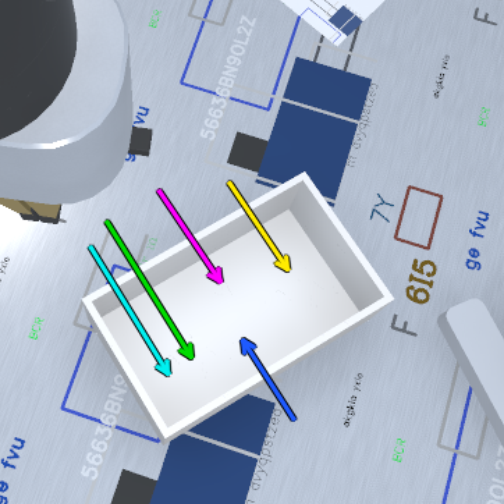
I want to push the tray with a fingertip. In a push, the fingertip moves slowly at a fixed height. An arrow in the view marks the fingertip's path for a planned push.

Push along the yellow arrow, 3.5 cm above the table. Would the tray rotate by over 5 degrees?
Yes
